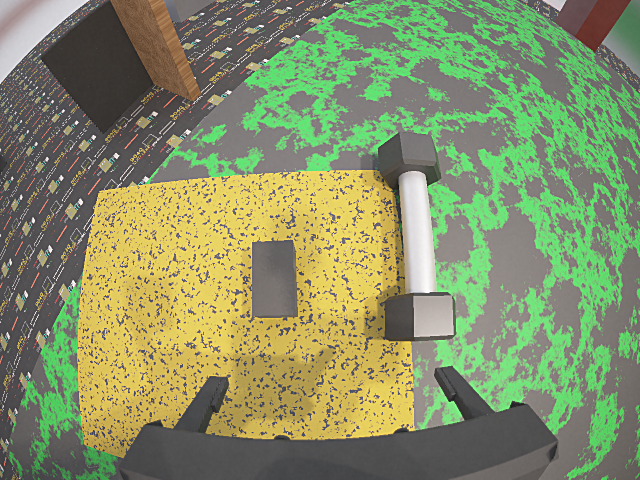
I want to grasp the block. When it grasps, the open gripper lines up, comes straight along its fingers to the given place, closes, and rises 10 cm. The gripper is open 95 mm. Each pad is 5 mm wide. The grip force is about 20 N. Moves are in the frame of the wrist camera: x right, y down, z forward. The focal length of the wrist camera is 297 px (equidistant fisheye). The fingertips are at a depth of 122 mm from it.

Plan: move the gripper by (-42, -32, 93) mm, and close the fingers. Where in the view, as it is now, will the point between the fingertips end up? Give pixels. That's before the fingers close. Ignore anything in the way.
(271, 281)

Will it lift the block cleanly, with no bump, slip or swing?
Yes

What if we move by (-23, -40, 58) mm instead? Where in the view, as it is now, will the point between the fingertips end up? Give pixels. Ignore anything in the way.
(292, 277)

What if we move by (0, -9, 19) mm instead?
(331, 347)
